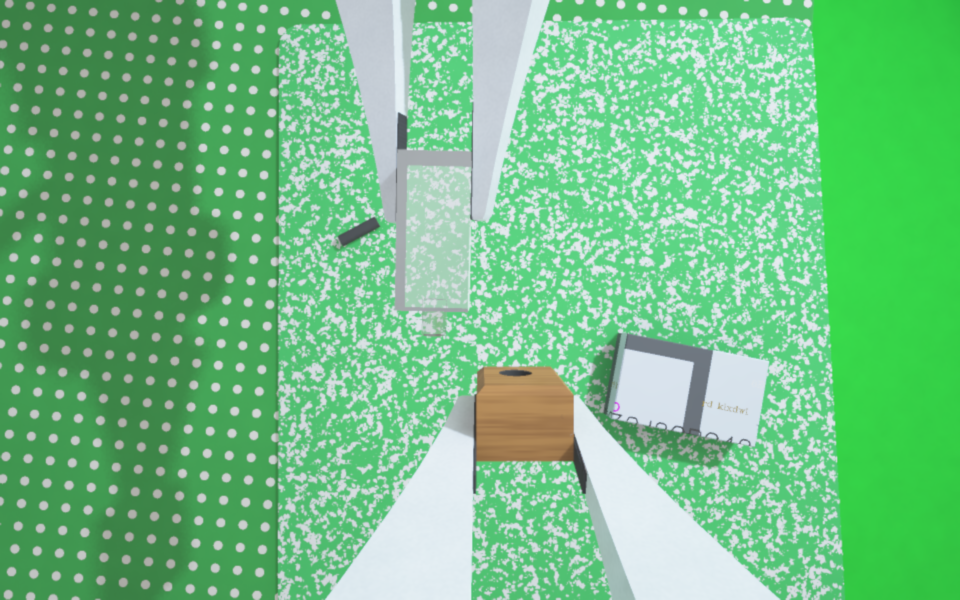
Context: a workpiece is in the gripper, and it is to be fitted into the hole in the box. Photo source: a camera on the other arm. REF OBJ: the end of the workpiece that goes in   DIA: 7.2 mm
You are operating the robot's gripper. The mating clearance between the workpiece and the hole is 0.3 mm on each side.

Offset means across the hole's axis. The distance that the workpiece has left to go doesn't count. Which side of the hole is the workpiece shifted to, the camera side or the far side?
The far side, 26 mm.
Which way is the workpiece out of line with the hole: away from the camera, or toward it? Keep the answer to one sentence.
It is out of line away from the camera.
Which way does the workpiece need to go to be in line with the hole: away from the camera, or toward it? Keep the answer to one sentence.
It needs to go toward the camera.
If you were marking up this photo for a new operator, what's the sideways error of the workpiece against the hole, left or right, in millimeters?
Left, 22 mm
